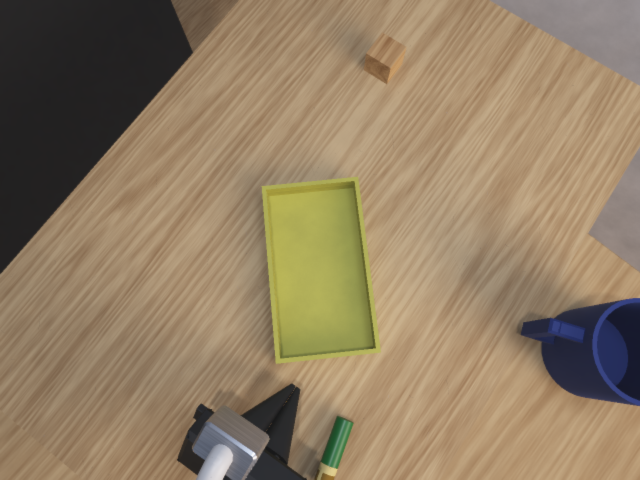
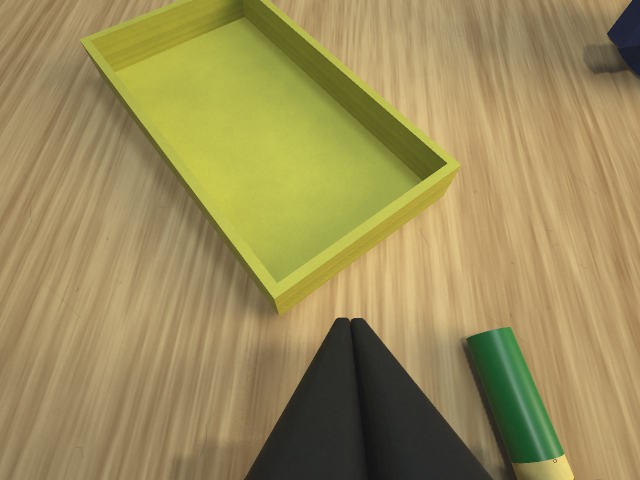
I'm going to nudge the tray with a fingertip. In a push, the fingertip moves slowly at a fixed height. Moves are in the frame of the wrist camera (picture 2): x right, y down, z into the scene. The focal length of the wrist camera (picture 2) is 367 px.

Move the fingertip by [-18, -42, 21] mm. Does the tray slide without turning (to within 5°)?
Yes
